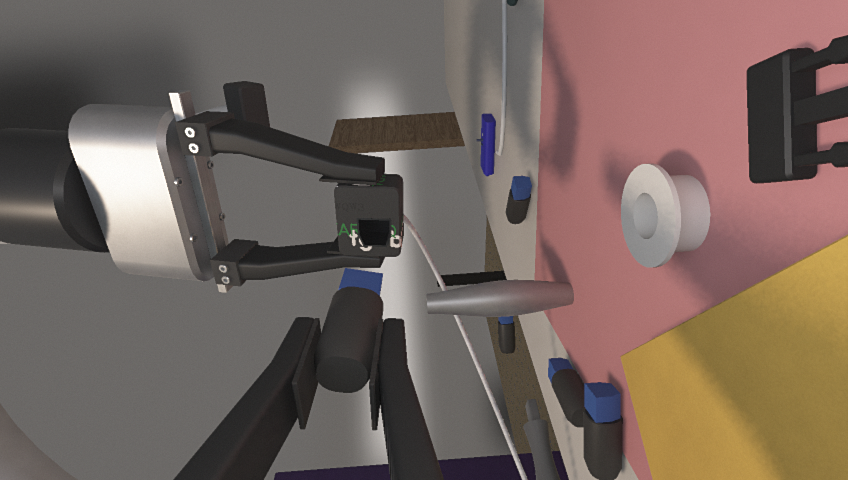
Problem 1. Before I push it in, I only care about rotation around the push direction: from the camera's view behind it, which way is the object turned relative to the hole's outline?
Clockwise

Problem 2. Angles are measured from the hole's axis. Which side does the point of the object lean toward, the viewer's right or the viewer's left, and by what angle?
The viewer's left, 2°

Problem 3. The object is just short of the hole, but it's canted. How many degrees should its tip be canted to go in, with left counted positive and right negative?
-2°

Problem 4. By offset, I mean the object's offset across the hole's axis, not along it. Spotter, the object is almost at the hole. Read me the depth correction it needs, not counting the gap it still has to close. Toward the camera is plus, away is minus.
-2.7 mm

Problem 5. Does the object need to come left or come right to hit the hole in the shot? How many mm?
Left, 1.8 mm

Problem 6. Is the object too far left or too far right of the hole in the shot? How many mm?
Right, 1.8 mm
